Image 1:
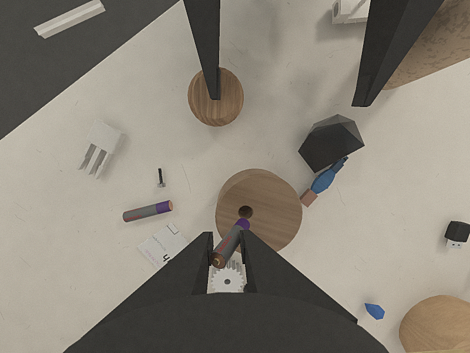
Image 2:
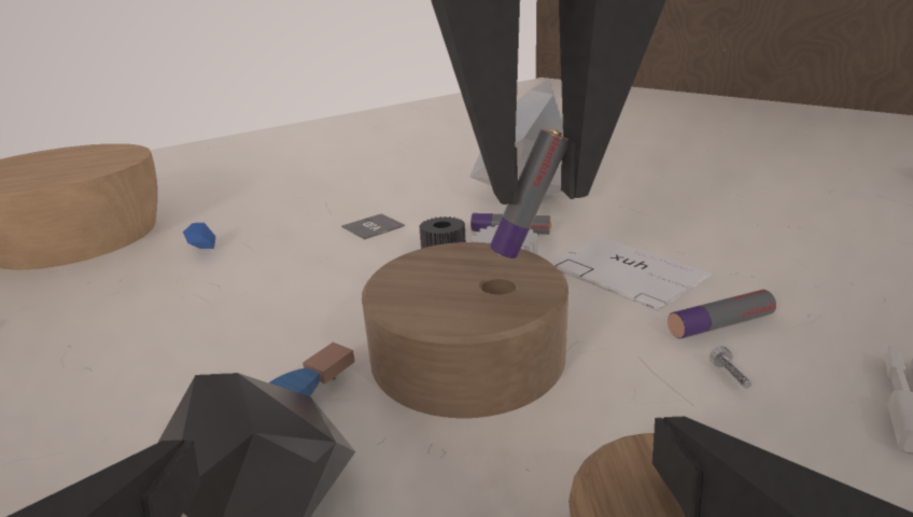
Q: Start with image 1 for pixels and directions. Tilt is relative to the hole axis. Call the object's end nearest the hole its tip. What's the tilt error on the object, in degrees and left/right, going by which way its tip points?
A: 24° right

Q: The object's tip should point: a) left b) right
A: a

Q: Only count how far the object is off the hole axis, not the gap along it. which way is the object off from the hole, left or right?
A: left

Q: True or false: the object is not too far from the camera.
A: False

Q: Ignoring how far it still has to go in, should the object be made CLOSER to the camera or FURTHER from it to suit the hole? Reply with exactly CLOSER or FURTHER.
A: CLOSER

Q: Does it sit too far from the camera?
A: Yes.
